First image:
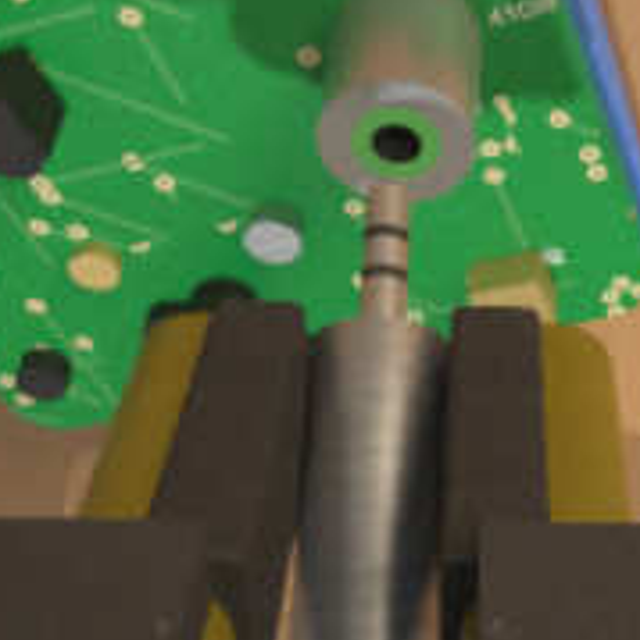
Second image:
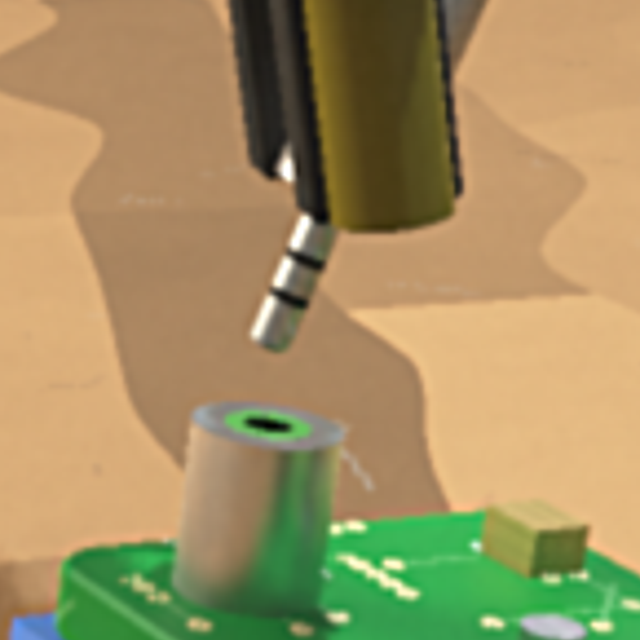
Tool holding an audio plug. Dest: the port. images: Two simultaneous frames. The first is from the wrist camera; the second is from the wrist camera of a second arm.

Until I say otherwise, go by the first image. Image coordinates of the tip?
(388, 189)

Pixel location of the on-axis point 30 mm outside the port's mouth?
(364, 421)

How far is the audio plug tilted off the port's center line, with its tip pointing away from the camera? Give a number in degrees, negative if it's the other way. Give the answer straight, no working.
-16.5

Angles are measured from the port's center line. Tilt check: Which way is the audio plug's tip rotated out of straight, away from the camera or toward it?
The tip is rotated 16.5° toward the camera.

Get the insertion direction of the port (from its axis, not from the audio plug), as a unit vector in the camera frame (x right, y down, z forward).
[-0.04, -0.76, 0.65]

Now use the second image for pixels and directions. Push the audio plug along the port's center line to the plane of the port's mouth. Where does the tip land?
(257, 424)

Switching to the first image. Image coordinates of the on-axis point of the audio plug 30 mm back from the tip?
(370, 552)

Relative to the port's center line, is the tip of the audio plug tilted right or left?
Left

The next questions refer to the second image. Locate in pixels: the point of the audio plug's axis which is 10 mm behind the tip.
(315, 238)

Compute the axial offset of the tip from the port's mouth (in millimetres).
6.9 mm

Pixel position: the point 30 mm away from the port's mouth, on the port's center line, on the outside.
(314, 75)

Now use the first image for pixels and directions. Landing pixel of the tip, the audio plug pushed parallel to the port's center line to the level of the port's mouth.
(395, 134)

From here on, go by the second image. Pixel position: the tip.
(267, 347)

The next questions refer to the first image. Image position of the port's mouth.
(396, 143)

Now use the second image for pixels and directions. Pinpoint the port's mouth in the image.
(268, 425)

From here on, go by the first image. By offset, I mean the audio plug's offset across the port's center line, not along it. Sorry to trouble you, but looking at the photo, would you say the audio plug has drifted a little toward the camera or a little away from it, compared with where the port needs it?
toward

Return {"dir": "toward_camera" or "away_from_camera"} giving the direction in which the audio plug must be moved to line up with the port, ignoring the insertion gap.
{"dir": "away_from_camera"}

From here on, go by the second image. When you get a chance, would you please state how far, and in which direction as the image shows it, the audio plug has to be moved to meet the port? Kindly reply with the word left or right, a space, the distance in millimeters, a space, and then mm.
right 0.9 mm

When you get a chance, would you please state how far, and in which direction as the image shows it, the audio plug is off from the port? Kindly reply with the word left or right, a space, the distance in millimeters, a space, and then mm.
left 0.9 mm
